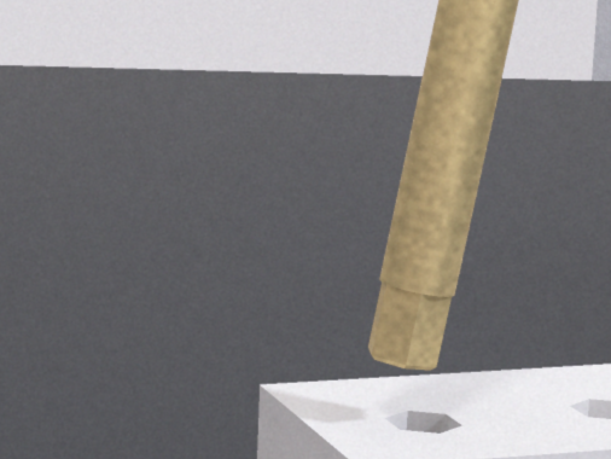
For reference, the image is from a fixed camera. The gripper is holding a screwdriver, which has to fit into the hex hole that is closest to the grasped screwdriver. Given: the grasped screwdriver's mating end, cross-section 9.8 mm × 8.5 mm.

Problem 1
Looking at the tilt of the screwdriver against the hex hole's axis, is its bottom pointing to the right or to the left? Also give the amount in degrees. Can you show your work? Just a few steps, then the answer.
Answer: Bottom at [400, 361]
30 mm back along its center line: [449, 134]
If it were straight, that would be at [413, 132]
The difference has a component of 36.7 px to the right
At about 7.98 px/mm, that's 36.7 / 7.98 = 4.6 mm
Its top leans asin(4.6 / 30) = 9° that way, so its bottom points to the left
Answer: 9 degrees left
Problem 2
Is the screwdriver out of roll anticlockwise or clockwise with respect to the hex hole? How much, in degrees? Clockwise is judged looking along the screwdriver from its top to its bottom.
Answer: 18 degrees clockwise
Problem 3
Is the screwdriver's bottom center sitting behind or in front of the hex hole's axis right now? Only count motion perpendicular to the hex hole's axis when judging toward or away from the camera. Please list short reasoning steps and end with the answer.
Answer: Bottom at [400, 361], hex hole at [423, 421]
Gap along the axis ≈ 8.3 mm
Pushed straight in, it lands at [397, 422]
Its miss has a component of 2.8 px toward the viewer
Scale that way ≈ 2.25 px/mm
Offset = 2.8 / 2.25 = 1.2 mm
Answer: In front
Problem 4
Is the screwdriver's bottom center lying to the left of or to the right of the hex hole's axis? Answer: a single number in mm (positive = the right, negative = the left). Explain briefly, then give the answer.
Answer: Bottom at [400, 361], hex hole at [423, 421]
Gap along the axis ≈ 8.3 mm
Pushed straight in, it lands at [397, 422]
Its miss has a component of 25.7 px to the left
Scale that way ≈ 7.73 px/mm
Offset = 25.7 / 7.73 = 3.3 mm
Answer: -3.3
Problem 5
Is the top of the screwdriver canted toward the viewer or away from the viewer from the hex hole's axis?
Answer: Away
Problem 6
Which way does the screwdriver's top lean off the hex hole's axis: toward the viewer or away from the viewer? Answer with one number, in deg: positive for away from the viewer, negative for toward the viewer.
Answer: +4
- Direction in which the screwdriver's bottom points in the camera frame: [-0.18, 0.97, 0.16]
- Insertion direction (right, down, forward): [-0.02, 0.98, 0.21]
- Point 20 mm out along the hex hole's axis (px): [431, 273]
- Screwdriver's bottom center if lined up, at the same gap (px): [426, 360]
